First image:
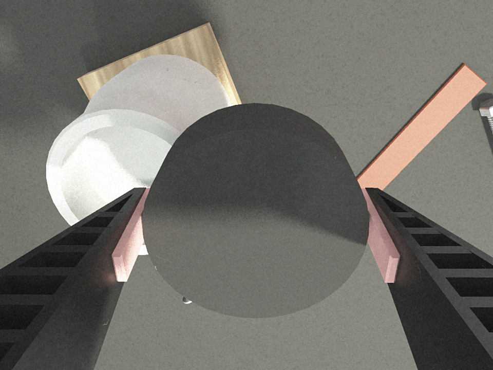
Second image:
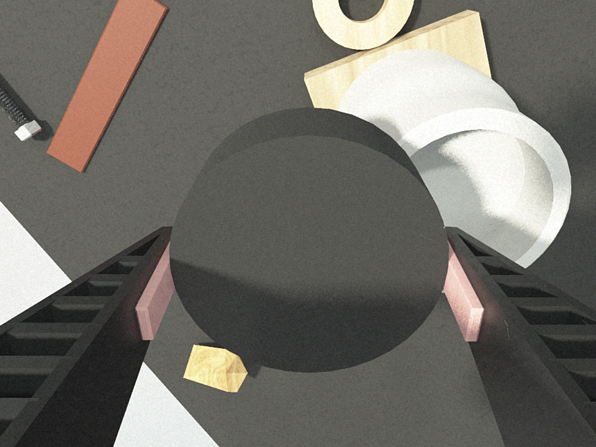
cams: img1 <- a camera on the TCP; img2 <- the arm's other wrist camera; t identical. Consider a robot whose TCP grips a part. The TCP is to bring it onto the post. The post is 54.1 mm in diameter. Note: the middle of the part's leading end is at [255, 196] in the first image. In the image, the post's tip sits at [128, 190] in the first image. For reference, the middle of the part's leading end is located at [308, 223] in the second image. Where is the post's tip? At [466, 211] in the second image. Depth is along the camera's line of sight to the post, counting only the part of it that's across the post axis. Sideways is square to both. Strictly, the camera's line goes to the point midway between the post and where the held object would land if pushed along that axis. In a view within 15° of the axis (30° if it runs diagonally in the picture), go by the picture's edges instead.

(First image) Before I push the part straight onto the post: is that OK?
Not yet. Move the part 38.9 mm to the left and 14.1 mm further from the camera. Then guide it straight on.
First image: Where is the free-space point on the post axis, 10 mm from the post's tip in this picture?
[119, 206]
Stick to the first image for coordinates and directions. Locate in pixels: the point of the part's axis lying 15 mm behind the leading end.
[255, 222]
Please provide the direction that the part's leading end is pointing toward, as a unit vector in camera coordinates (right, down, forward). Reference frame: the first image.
[0.01, -0.46, 0.89]
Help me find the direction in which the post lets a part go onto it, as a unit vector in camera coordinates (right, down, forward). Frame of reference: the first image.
[0.01, -0.46, 0.89]
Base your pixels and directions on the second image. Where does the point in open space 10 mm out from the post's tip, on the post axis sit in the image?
[478, 229]
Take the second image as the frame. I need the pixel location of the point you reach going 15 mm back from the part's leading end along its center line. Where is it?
[308, 254]
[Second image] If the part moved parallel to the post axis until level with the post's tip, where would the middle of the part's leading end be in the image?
[308, 214]
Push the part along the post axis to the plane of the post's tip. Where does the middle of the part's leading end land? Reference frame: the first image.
[255, 188]
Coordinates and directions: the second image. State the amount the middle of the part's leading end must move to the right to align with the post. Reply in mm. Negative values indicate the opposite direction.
39.1
